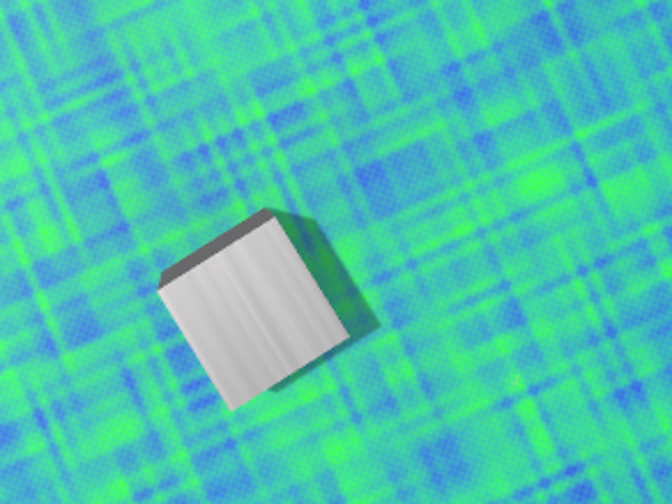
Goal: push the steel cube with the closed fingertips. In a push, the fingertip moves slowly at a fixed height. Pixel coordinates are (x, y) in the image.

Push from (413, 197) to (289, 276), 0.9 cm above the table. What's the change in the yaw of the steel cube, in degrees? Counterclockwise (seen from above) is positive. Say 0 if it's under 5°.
0
